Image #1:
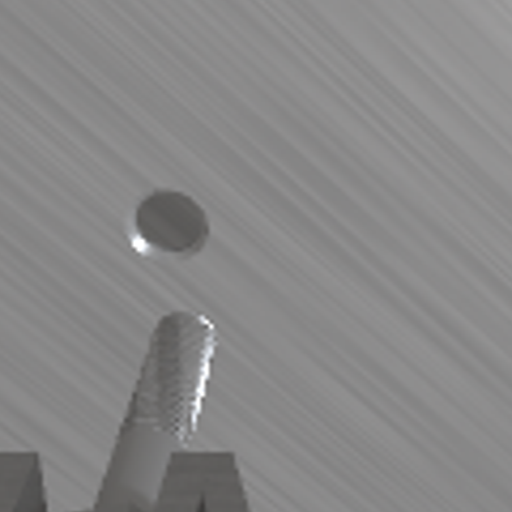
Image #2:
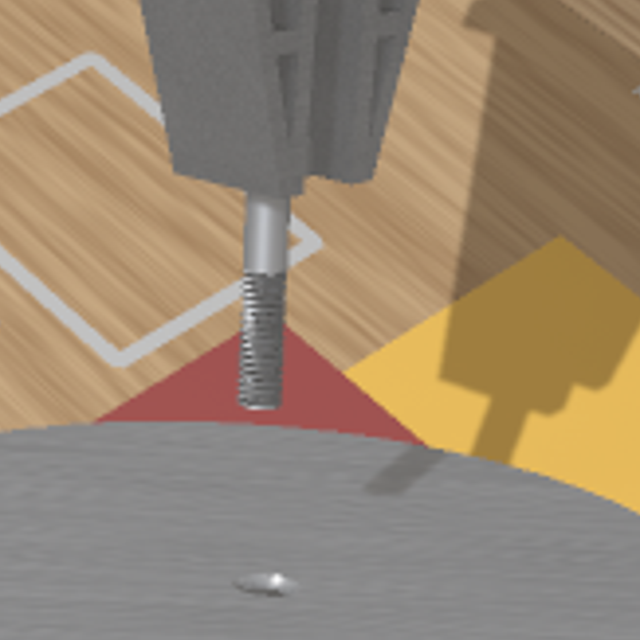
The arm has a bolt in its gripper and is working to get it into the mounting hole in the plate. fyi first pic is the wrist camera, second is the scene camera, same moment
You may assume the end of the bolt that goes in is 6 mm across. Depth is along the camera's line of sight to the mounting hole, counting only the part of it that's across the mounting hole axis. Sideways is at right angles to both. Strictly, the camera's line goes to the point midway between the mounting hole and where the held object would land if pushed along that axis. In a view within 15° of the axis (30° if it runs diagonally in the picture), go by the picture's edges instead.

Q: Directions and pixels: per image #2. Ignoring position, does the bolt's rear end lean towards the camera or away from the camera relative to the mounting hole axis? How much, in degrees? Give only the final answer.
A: 0 degrees
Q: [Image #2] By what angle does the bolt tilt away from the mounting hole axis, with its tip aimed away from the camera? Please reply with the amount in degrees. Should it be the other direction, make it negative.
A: 0
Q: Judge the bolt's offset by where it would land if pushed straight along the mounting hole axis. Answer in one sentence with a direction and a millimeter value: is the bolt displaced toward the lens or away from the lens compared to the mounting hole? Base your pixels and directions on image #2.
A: It is displaced 7.2 mm toward the lens.
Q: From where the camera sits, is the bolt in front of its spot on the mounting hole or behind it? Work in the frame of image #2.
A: in front
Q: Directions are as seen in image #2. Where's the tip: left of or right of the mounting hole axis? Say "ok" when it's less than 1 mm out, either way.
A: left
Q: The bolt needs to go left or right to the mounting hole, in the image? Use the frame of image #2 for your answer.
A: Right
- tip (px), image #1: (186, 336)
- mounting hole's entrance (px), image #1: (166, 226)
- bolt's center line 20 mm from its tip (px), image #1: (143, 471)
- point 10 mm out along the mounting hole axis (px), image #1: (148, 274)
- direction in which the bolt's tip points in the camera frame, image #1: [0.00, -0.44, 0.90]
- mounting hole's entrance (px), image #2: (266, 585)
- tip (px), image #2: (259, 404)
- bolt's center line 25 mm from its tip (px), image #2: (267, 214)
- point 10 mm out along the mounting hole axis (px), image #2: (269, 510)
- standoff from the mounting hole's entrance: 26.0 mm
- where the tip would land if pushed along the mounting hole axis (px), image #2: (250, 601)
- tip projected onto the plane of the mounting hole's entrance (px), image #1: (228, 202)
